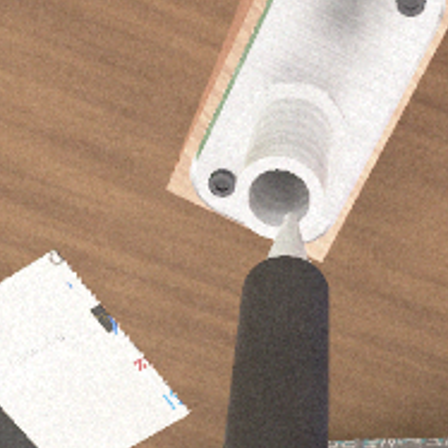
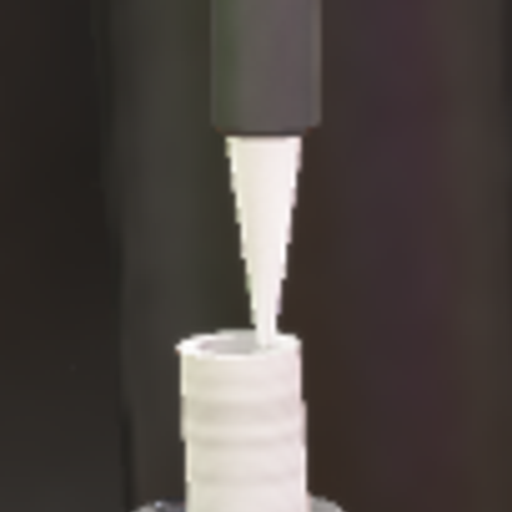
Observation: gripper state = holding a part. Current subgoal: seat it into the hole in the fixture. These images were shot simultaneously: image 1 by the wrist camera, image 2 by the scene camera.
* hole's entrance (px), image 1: [279, 198]
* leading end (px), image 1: [290, 217]
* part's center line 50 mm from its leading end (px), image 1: [278, 408]
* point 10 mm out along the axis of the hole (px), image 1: [272, 229]
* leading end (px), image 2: [265, 345]
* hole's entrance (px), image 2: [238, 345]
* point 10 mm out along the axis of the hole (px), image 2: [233, 251]
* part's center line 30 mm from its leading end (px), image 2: [264, 58]
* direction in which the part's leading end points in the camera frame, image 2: [0.04, 0.99, 0.14]
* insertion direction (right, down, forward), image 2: [0.10, 0.98, 0.16]
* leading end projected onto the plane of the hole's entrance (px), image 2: [265, 347]
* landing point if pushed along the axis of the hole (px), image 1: [291, 216]

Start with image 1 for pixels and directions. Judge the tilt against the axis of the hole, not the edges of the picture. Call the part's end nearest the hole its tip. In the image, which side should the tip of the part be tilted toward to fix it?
Right

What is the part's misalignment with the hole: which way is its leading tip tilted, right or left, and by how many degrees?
Left, 3 degrees

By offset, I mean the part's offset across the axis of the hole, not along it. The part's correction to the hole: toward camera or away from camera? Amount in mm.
Toward camera, 2.2 mm.

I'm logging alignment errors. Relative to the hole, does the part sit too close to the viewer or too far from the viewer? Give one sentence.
It sits too far from the viewer.

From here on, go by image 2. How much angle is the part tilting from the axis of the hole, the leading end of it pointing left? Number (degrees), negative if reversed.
3

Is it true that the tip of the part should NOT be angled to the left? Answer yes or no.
yes

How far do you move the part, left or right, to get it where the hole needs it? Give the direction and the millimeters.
2.7 mm left

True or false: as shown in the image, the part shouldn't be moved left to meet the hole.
False
